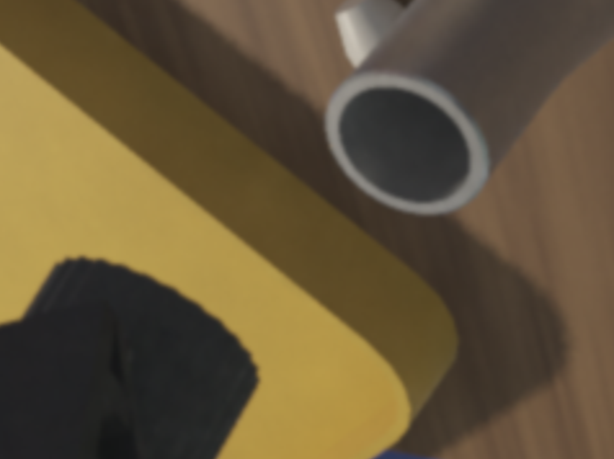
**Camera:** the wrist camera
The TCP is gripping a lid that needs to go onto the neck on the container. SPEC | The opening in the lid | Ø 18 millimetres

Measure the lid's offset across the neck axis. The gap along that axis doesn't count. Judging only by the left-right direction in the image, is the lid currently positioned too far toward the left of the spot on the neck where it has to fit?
Yes
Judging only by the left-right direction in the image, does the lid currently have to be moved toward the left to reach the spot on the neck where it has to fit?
No
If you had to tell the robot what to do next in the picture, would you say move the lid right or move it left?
I'd say move it right.
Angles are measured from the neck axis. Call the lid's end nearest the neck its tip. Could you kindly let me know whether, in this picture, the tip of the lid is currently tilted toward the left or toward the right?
The tip is tilted toward the left.
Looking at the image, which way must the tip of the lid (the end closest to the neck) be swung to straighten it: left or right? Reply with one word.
right
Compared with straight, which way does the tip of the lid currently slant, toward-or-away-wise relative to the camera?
Toward the camera
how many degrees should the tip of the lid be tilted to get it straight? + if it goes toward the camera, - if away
-11°
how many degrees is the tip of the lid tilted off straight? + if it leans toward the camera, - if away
+11°
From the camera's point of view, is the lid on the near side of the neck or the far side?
The far side.
